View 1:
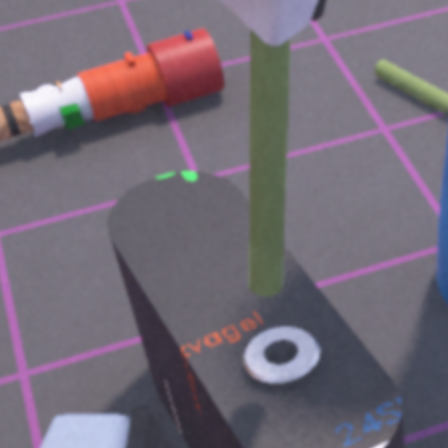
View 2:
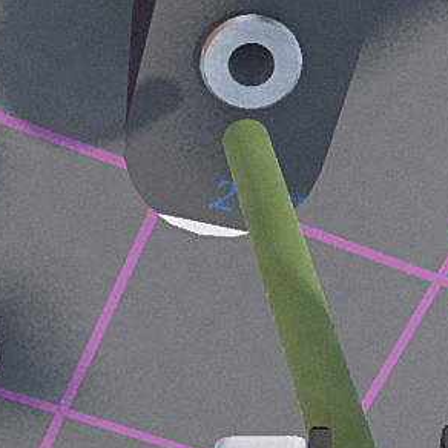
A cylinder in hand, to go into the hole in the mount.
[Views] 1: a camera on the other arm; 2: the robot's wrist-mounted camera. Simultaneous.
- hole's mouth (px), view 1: (280, 352)
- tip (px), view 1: (265, 284)
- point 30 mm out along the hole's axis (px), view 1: (245, 166)
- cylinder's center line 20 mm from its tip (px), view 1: (268, 149)
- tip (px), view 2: (245, 139)
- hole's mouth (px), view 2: (251, 65)
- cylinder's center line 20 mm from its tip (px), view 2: (287, 271)
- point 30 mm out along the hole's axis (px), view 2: (271, 211)
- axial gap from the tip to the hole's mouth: 0.0137 m
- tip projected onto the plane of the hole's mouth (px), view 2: (238, 79)
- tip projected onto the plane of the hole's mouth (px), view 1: (280, 362)
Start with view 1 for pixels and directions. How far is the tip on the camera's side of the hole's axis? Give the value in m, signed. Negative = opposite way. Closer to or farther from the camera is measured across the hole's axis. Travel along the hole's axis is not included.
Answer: 0.0019
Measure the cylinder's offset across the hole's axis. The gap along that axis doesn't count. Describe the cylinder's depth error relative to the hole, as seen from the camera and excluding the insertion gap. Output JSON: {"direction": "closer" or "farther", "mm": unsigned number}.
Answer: {"direction": "closer", "mm": 1.9}
